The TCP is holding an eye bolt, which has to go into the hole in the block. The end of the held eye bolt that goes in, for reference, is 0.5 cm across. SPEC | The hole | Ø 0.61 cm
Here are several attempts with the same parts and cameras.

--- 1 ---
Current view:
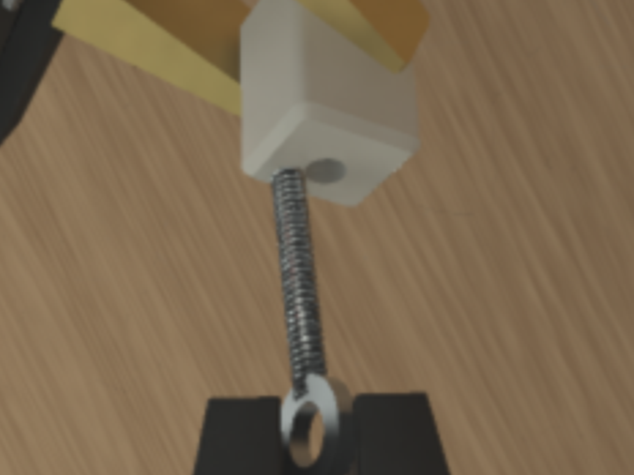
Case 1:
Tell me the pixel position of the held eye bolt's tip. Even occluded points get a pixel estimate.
[287, 175]

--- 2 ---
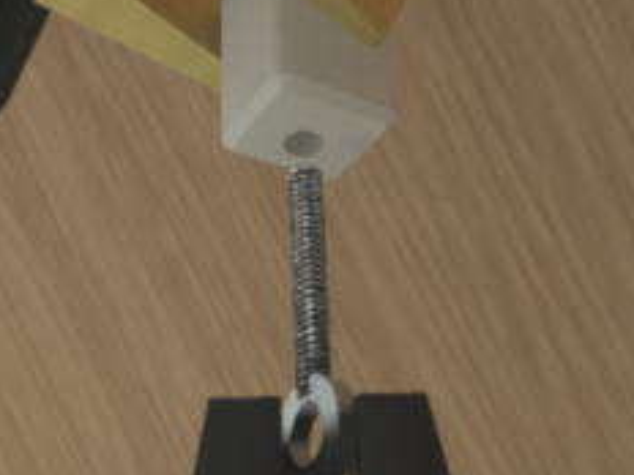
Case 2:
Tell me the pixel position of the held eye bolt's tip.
[305, 174]

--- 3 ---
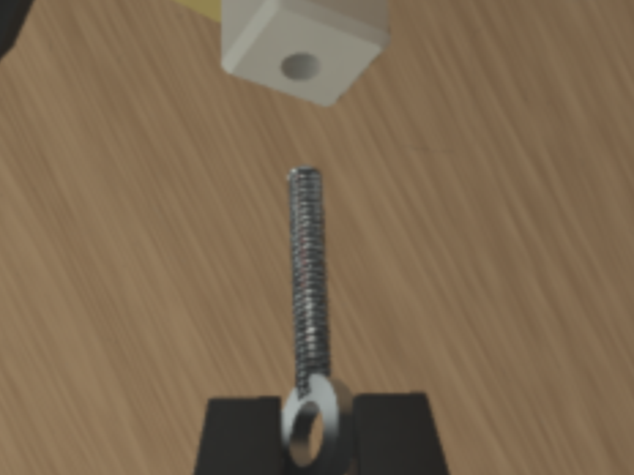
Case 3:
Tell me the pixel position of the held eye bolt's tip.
[305, 174]

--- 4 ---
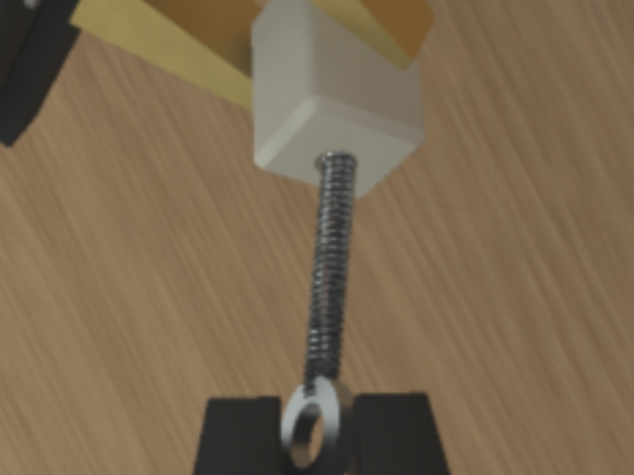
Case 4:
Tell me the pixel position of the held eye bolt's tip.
[339, 158]

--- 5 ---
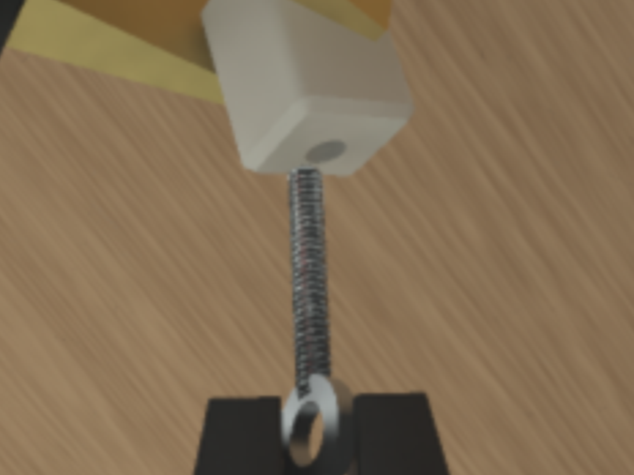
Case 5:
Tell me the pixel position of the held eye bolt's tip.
[305, 174]

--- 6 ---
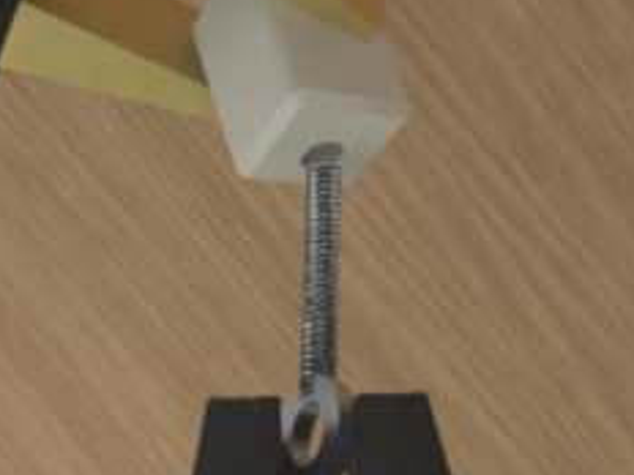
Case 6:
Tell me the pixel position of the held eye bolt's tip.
[324, 169]

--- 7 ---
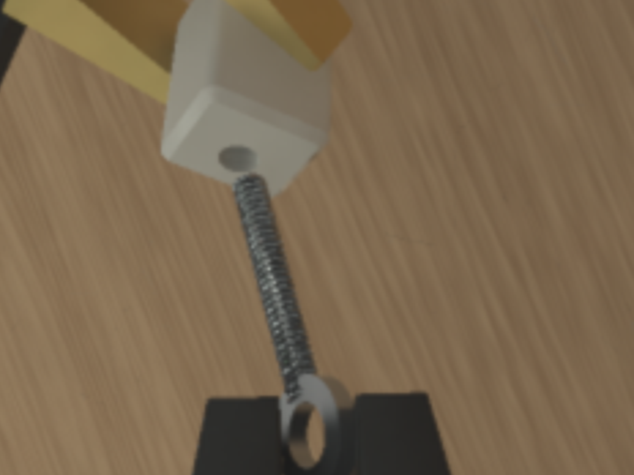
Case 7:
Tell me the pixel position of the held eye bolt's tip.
[248, 183]

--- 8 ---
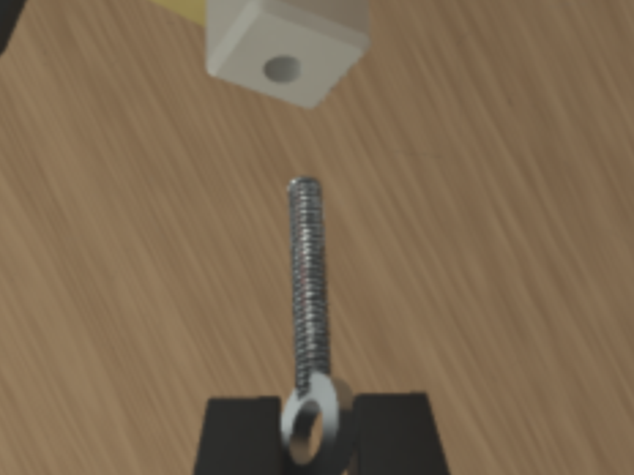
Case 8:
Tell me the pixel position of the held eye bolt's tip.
[305, 185]
